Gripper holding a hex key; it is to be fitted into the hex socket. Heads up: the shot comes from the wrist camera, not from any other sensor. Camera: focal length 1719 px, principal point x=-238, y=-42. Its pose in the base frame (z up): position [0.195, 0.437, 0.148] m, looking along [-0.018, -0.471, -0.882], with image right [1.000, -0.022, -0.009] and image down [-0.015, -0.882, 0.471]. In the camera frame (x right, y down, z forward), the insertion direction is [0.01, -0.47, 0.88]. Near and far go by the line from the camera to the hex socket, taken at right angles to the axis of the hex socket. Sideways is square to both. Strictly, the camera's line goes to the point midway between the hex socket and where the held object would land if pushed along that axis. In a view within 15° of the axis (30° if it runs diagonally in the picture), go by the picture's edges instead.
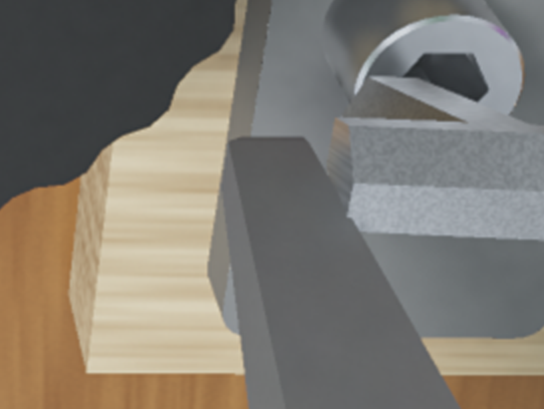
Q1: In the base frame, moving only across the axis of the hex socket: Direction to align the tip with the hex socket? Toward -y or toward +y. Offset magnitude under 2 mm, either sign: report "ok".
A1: ok
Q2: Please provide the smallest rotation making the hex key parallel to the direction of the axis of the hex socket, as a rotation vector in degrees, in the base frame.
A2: [26, 5, 0]
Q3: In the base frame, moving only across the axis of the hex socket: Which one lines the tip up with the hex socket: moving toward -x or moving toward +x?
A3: +x
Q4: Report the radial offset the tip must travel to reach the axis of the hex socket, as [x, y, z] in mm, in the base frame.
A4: [6.0, 1.0, 0.0]
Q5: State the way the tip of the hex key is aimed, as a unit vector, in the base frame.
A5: [0.09, -0.43, -0.90]
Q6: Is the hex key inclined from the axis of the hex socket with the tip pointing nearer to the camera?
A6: no
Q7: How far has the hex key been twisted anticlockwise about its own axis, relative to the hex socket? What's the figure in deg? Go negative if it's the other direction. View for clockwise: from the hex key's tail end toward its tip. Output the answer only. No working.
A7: 0
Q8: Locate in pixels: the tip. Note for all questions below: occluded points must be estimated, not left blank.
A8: x=389, y=117
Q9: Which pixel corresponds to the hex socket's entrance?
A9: x=440, y=89
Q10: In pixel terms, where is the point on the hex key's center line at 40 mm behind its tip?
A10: x=524, y=189
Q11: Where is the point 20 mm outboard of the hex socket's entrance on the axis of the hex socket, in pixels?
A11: x=516, y=210
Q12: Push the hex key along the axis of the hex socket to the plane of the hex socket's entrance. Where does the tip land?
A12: x=378, y=99
